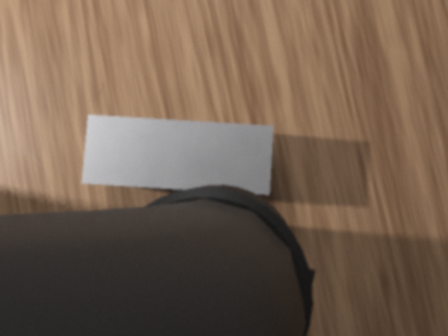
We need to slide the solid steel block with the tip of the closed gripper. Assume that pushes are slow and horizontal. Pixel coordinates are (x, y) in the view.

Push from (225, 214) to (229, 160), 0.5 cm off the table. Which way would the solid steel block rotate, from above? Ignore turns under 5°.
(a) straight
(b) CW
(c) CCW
c
